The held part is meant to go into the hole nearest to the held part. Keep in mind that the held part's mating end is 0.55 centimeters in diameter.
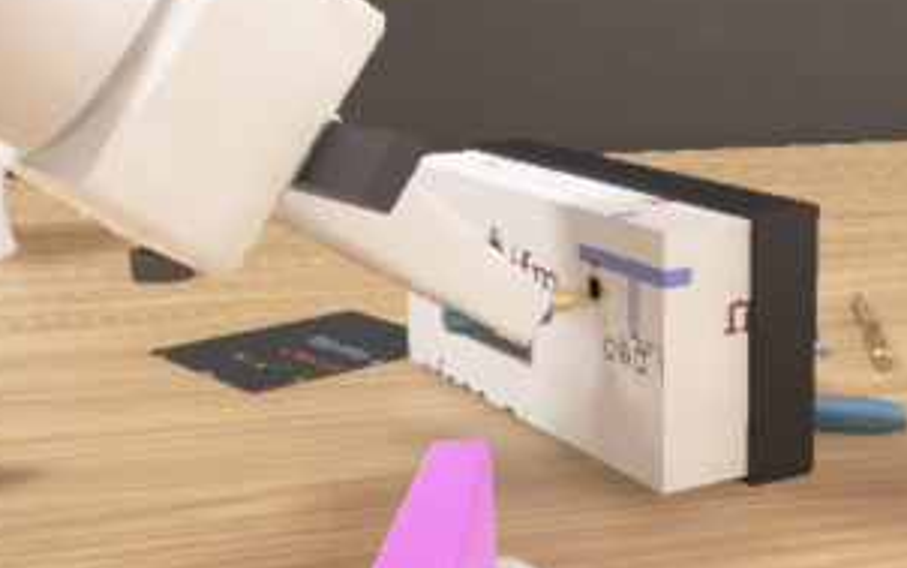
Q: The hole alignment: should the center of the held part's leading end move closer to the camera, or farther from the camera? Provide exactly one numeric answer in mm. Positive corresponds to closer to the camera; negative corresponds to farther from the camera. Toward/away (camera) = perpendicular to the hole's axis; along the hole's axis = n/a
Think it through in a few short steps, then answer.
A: Tip at (585, 296), hole at (594, 288)
Gap along the axis ≈ 3.9 mm
Pushed straight in, it lands at (600, 294)
Its miss has a component of 4.2 px closer to the camera
Scale that way ≈ 2.27 px/mm
Offset = 4.2 / 2.27 = 1.9 mm
Answer: -1.9
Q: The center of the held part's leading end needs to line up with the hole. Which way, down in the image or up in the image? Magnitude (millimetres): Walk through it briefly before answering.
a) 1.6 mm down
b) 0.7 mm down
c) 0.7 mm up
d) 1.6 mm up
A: Tip at (585, 296), hole at (594, 288)
Gap along the axis ≈ 3.9 mm
Pushed straight in, it lands at (600, 294)
Its miss has a component of 7.2 px down in the image
Scale that way ≈ 4.42 px/mm
Offset = 7.2 / 4.42 = 1.6 mm
Answer: d
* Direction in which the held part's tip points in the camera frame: [0.85, -0.12, 0.52]
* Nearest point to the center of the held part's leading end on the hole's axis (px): (580, 290)
